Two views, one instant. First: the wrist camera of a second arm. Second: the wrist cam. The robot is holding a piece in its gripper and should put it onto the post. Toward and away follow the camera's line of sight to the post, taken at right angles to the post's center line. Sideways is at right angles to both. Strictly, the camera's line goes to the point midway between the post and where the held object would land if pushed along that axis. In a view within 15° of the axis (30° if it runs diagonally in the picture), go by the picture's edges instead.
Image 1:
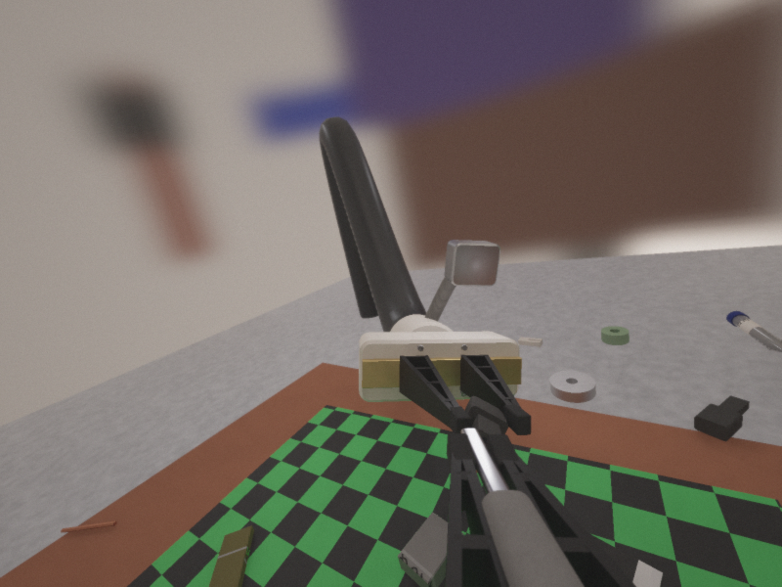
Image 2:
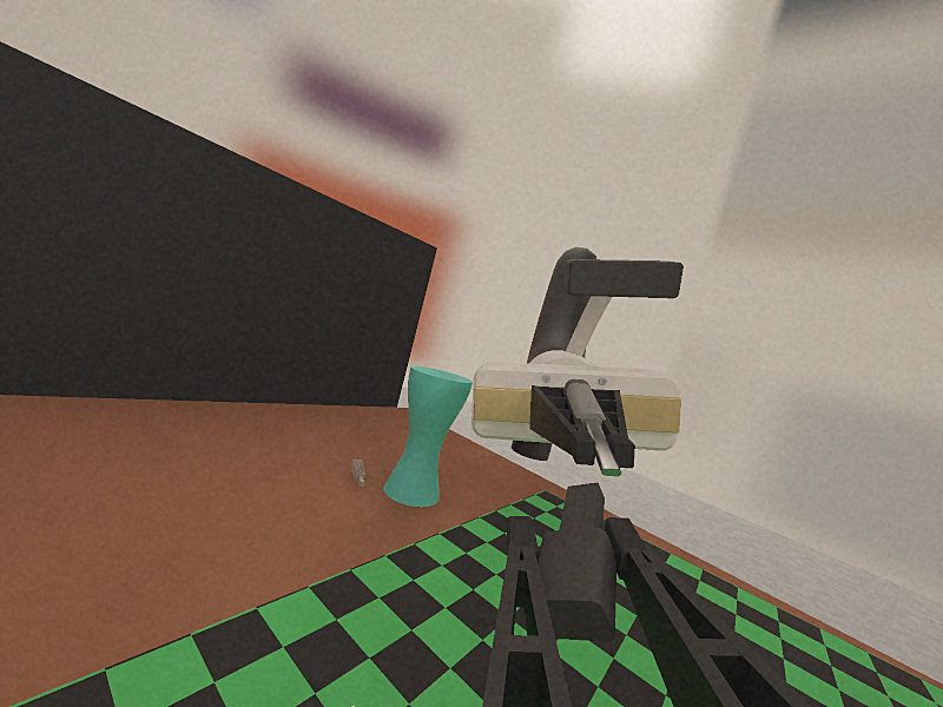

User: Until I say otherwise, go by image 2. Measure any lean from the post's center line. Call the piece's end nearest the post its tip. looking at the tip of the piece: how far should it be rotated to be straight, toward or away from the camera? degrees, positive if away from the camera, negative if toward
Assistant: +2°
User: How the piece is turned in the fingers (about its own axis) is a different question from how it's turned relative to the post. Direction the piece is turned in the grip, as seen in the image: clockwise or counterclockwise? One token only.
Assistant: counterclockwise
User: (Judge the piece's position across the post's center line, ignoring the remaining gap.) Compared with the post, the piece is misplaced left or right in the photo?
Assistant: Left
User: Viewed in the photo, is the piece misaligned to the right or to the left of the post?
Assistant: Left
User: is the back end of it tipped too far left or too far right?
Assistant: left
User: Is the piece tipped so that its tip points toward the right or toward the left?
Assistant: Its tip points toward the right.
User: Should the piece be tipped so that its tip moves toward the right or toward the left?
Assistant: Its tip should move toward the left.
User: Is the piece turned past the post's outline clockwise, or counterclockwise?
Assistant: counterclockwise
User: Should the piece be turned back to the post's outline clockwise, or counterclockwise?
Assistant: clockwise
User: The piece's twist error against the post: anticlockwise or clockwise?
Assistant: The twist error is anticlockwise.
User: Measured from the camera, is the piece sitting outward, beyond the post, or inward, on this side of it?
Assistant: Outward
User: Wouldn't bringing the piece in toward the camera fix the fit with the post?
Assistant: Yes
